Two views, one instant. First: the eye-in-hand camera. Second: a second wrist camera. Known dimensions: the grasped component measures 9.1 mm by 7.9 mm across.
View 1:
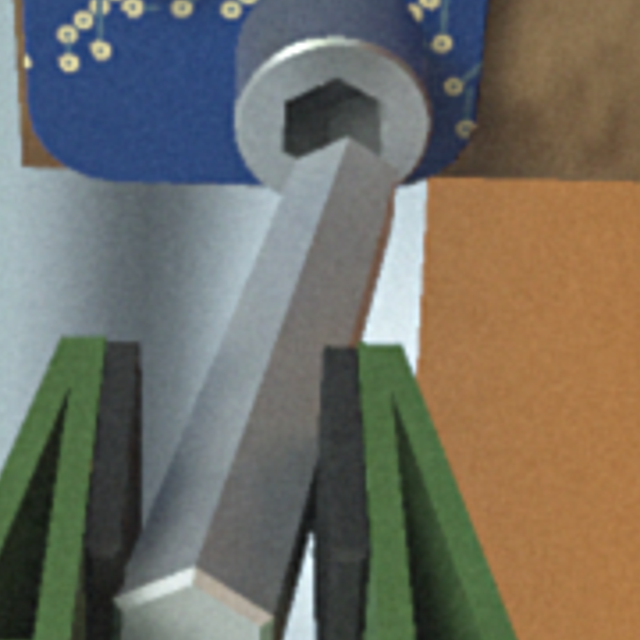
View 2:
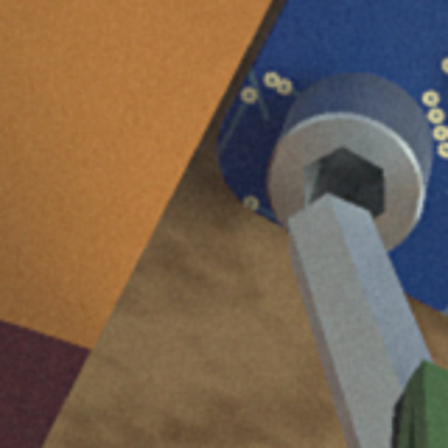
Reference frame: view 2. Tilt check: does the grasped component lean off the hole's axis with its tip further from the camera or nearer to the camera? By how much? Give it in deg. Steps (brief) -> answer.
Tip at [329, 234]
30 mm back along its center line: [383, 384]
If it were straight, that would be at [279, 392]
The difference has a component of 31.4 px nearer to the camera
At about 10.39 px/mm, that's 31.4 / 10.39 = 3.0 mm
Its tail end leans asin(3.0 / 30) = 6° that way, so its tip points further from the camera
Answer: further, 6°
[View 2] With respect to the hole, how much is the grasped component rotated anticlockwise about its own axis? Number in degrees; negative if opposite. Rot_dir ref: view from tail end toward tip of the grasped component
0
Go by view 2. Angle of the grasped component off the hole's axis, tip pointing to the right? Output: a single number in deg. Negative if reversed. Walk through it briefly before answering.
Tip at [329, 234]
30 mm back along its center line: [383, 384]
If it were straight, that would be at [279, 392]
The difference has a component of 96.0 px to the right
At about 12.26 px/mm, that's 96.0 / 12.26 = 7.8 mm
Its tail end leans asin(7.8 / 30) = 15° that way, so its tip points to the left
Answer: -15
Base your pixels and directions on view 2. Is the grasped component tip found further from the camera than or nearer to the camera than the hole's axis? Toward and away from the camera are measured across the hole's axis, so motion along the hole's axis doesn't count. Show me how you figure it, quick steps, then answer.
View 2: tip at [329, 234], hole at [344, 190]
View 1: tip at [346, 190], hole at [333, 127]
Let g be the gap along the axis, d the offset away from view 2's camera, and s the offset to the right in view 2
s ≈ -0.1 mm
In view 2 it looks 4.5 mm out along the axis: 0.42 g + 0.91 d = 4.5
In view 1 it looks 4.8 mm out along the axis: 0.52 g - 0.1 d - 0.85 s = 4.8
Solving: g = 9.2 mm, d = 0.7 mm
Answer: further
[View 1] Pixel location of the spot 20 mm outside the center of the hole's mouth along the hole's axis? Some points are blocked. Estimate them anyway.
[340, 269]
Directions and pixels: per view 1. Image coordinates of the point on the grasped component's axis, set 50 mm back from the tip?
[249, 476]
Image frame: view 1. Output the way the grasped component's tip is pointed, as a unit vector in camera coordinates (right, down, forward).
[0.15, -0.42, 0.89]
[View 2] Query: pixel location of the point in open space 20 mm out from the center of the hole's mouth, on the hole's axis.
[316, 279]
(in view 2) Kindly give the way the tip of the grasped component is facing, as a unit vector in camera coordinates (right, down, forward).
[-0.22, -0.53, 0.82]
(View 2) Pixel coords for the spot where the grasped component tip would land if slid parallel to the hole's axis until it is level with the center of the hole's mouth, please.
[341, 195]
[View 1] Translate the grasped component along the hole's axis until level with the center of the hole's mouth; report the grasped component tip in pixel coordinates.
[342, 128]
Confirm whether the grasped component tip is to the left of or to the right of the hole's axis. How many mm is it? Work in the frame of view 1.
right, 0.7 mm
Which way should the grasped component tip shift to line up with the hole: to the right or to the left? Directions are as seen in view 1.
left
